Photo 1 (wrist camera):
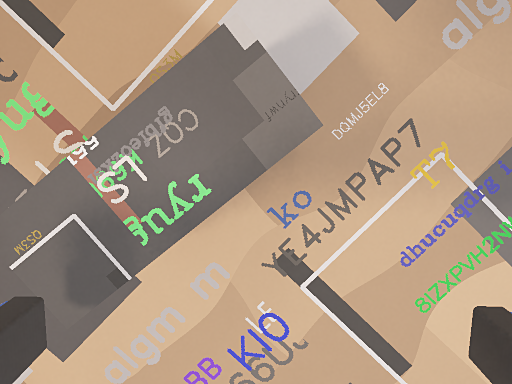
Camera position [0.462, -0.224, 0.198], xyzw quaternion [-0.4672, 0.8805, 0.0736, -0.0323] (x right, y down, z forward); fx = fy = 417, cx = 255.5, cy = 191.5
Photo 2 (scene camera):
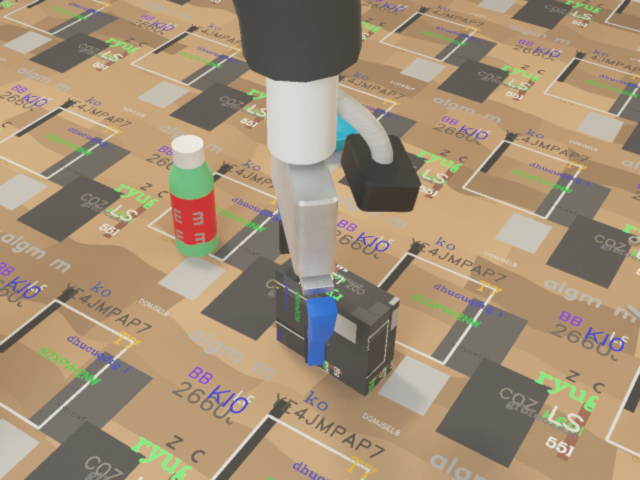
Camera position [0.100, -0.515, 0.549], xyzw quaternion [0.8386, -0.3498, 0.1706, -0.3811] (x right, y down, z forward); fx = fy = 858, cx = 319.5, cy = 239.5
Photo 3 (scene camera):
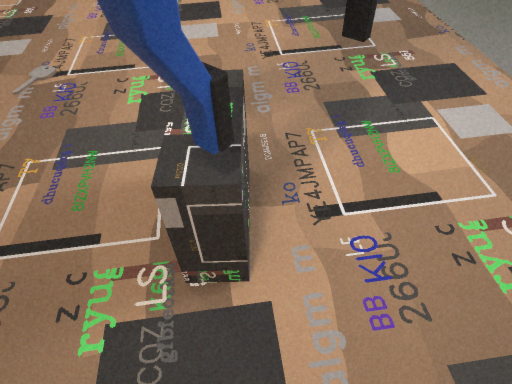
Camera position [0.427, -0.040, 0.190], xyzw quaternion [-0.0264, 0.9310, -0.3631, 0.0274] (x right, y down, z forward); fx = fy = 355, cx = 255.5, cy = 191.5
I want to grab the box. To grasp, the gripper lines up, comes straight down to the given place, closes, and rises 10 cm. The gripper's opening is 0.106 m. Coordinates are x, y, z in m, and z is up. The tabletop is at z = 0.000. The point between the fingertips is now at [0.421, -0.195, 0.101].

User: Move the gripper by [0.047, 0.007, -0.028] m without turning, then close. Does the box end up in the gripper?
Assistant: Yes

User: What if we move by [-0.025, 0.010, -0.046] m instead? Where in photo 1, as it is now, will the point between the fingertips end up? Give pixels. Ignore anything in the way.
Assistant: [272, 334]

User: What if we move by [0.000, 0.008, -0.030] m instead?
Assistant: [236, 296]

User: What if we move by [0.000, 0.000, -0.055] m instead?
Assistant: [258, 258]
